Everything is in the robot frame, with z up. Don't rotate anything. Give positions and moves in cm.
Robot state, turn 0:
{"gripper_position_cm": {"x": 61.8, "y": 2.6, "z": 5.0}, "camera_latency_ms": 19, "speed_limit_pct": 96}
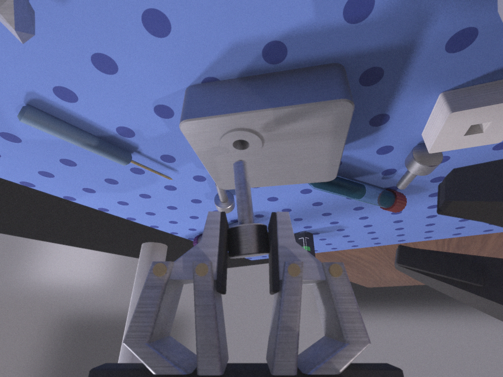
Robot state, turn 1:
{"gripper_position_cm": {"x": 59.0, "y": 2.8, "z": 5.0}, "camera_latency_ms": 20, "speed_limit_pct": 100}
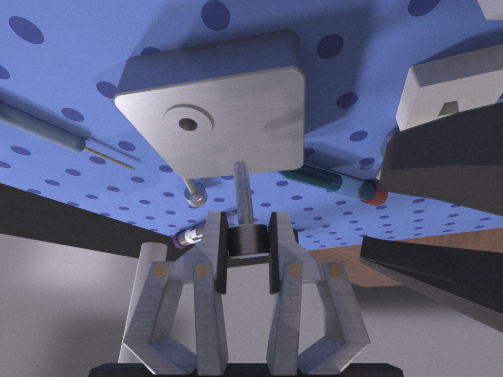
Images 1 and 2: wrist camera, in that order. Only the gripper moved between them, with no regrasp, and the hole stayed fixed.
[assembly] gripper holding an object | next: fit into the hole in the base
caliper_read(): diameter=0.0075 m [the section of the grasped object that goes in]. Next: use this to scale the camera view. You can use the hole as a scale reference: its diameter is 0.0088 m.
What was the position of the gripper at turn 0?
{"x": 61.8, "y": 2.6, "z": 5.0}
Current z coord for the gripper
5.0
